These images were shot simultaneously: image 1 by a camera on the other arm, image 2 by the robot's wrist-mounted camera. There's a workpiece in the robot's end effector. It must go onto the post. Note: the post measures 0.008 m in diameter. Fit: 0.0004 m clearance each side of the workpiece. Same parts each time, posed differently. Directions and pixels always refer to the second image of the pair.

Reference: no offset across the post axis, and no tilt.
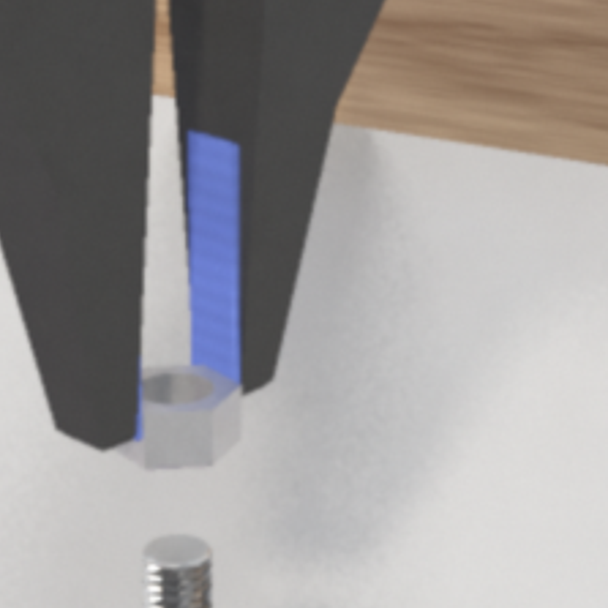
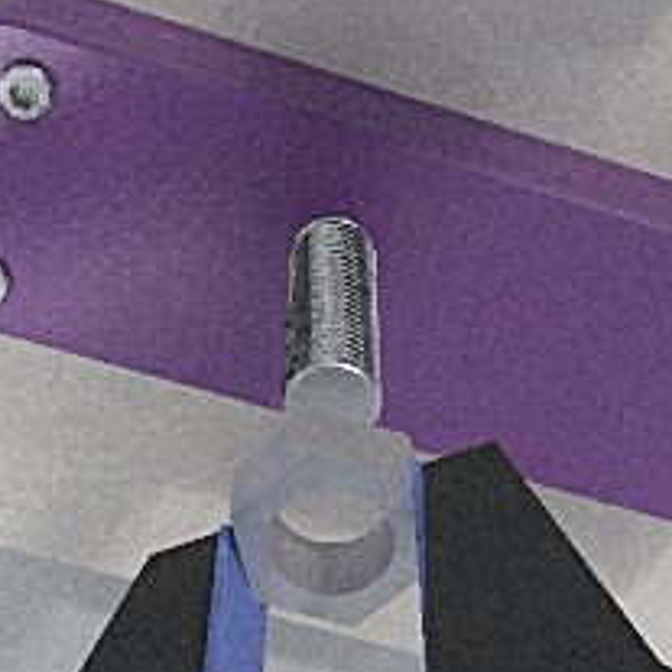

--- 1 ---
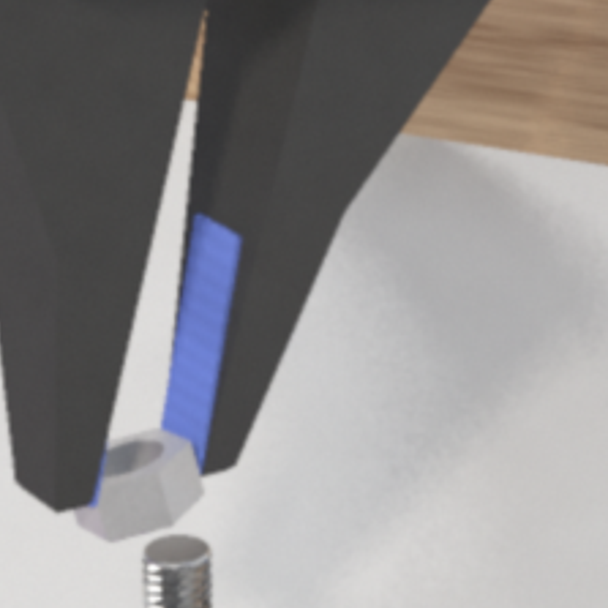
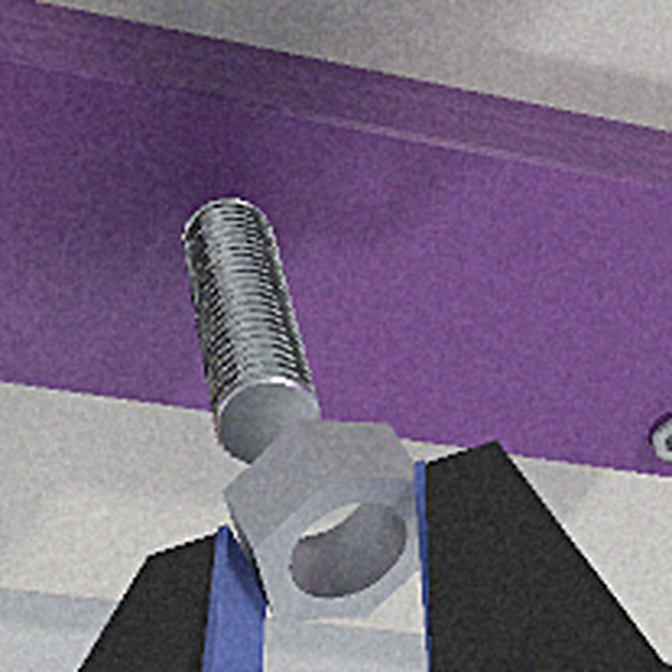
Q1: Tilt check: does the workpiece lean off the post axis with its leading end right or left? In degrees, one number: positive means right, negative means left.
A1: -11.7
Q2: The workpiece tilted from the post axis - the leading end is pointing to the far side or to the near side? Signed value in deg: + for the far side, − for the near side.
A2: -8.1
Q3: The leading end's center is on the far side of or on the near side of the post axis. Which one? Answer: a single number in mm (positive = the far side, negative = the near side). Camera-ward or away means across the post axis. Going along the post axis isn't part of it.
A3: 4.1
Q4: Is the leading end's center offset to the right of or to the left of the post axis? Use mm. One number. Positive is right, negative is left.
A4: 2.2
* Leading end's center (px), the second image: [314, 490]
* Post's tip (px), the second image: [268, 424]
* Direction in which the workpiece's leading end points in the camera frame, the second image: [-0.37, -0.65, 0.66]

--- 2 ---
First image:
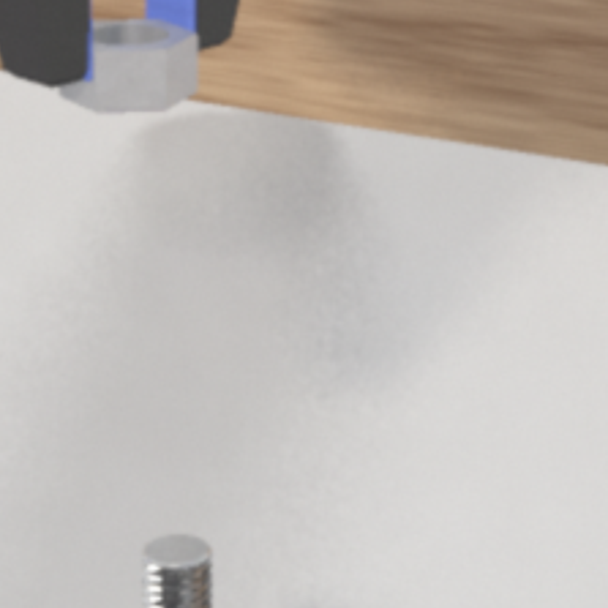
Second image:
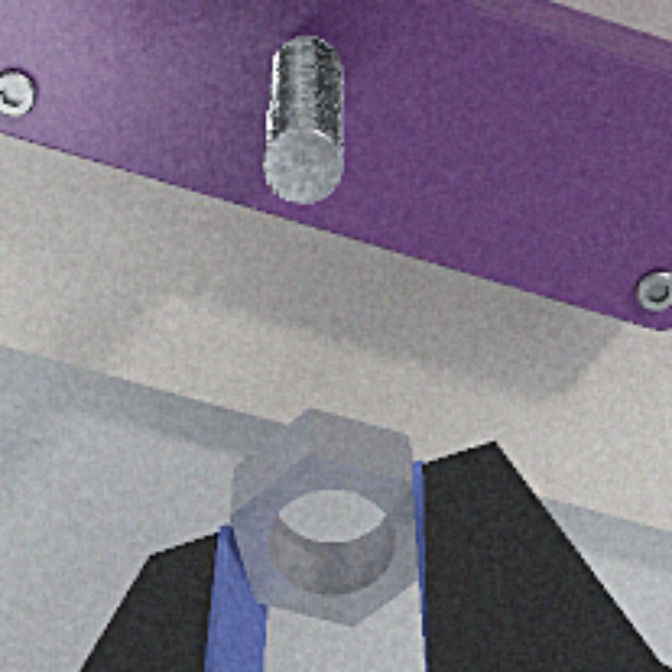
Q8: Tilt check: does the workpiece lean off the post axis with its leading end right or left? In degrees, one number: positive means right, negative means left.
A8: 0.0
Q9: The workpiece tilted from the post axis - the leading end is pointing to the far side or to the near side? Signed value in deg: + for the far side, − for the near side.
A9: 0.0
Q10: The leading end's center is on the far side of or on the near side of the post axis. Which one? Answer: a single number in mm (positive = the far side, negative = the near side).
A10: 4.6
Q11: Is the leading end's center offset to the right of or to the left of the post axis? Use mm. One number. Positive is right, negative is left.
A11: 3.1
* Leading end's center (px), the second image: [331, 492]
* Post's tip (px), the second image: [303, 166]
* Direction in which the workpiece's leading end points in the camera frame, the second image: [0.00, -0.56, 0.83]

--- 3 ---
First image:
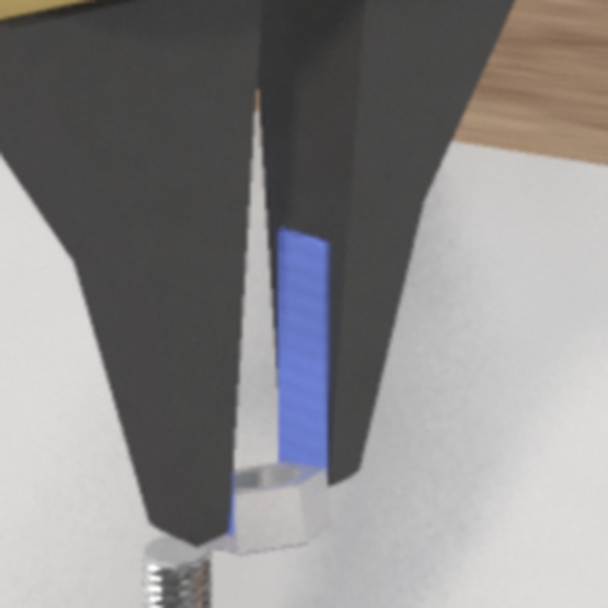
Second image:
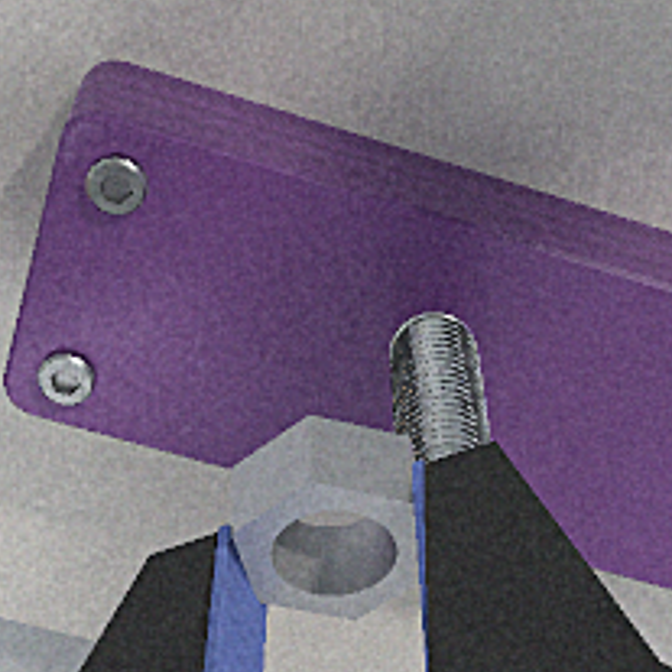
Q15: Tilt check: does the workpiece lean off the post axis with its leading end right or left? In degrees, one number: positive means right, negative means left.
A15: -0.8
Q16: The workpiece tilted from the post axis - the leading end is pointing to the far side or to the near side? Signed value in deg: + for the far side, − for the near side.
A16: -13.9
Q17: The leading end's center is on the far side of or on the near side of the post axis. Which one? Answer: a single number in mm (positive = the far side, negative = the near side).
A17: -5.6
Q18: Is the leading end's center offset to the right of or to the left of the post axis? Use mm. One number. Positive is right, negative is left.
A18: -8.7
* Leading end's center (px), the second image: [331, 484]
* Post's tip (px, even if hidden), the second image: [451, 529]
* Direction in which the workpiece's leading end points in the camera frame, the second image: [-0.03, -0.74, 0.67]

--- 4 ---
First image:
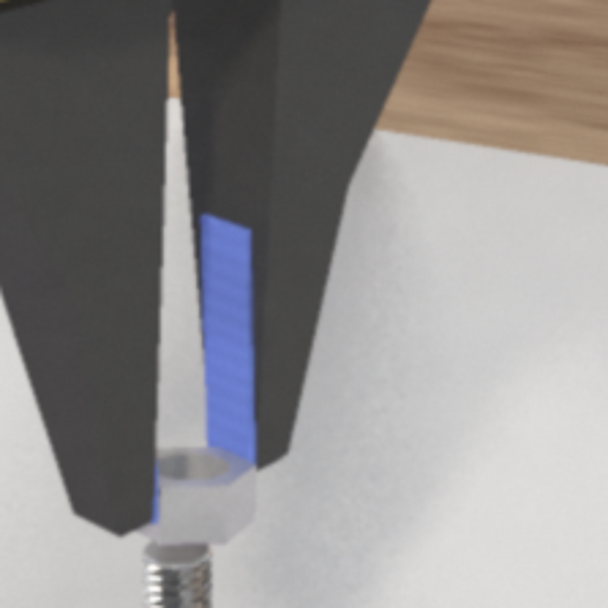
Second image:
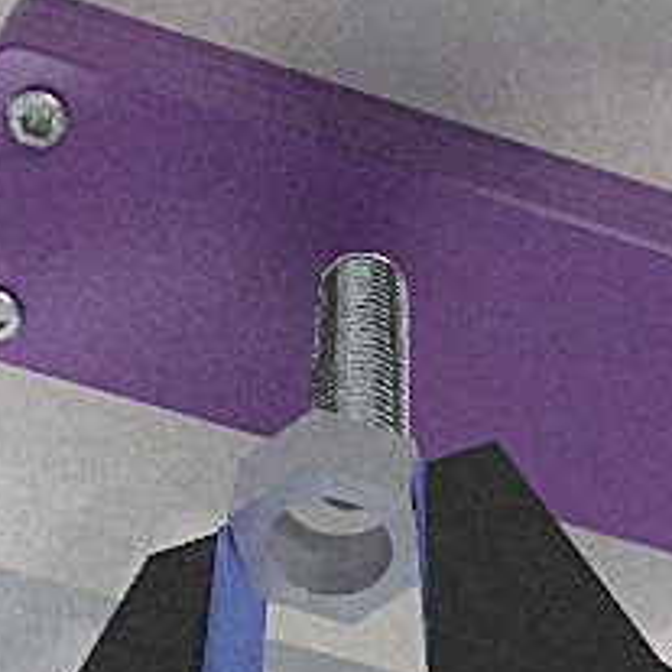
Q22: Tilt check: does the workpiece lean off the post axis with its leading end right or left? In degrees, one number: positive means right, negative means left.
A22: 3.1
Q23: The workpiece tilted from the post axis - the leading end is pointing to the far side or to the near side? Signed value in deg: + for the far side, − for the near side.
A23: -4.4
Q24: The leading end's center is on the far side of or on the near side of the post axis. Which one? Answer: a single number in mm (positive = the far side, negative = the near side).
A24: -0.5
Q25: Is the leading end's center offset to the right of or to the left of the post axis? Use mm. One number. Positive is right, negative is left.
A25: -1.4
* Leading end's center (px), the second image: [337, 488]
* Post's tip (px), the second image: [356, 471]
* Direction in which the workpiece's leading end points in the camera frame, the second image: [0.08, -0.65, 0.76]

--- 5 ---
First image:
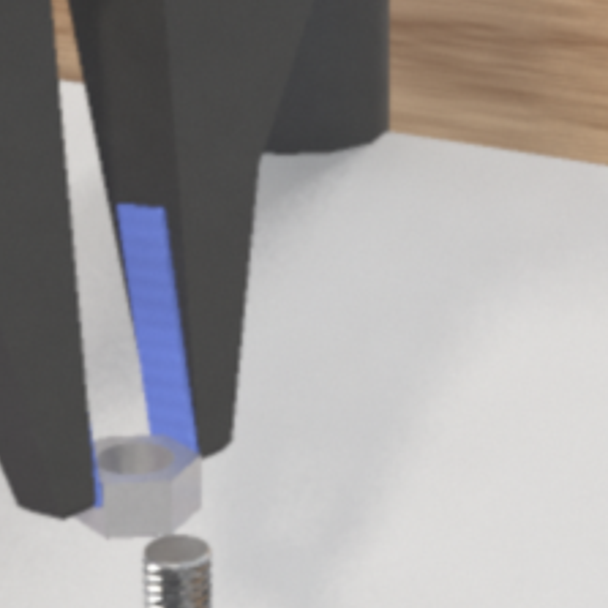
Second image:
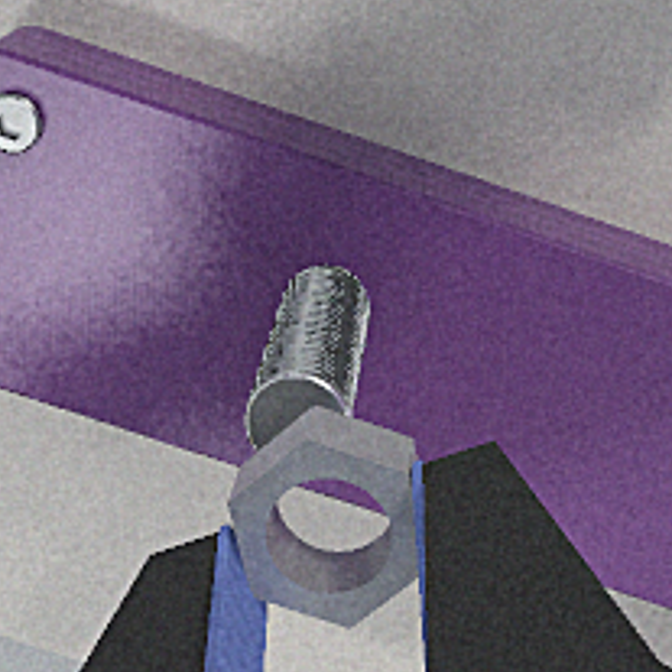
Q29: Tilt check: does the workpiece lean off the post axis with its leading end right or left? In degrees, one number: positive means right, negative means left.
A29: 0.3
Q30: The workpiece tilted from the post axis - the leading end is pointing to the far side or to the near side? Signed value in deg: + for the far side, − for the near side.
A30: -0.7
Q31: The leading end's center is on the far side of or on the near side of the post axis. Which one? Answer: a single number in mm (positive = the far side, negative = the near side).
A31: 3.7
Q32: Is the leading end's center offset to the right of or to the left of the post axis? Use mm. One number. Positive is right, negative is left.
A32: 4.0
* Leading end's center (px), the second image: [336, 496]
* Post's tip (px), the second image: [296, 424]
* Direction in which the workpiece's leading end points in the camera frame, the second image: [0.08, -0.44, 0.89]
